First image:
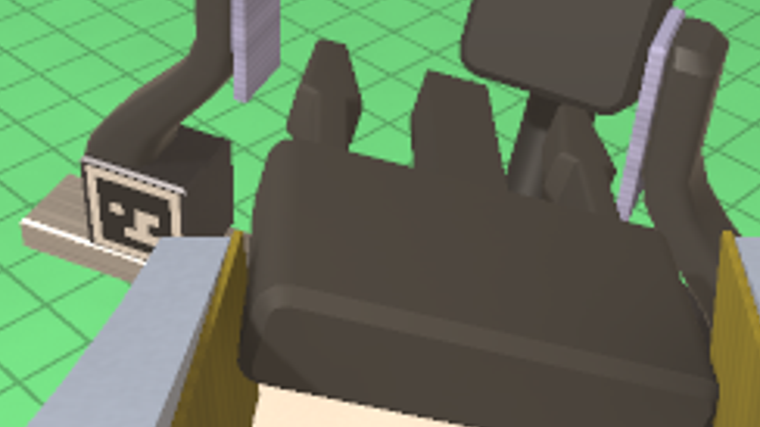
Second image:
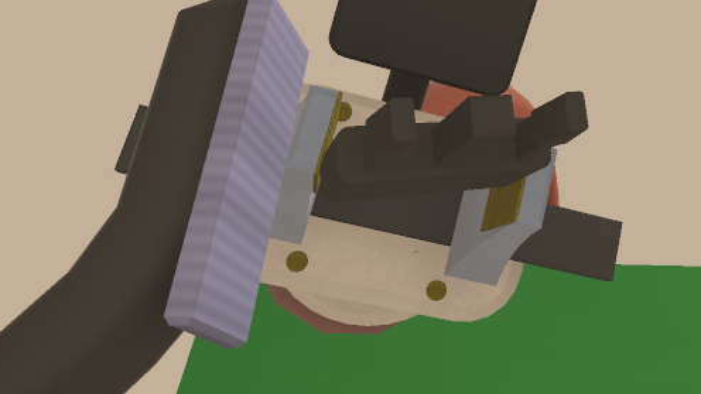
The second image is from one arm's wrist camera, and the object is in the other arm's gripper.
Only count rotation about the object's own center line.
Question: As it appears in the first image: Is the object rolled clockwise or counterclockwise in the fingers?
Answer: clockwise
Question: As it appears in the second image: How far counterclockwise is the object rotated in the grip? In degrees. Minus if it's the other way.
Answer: 19.2
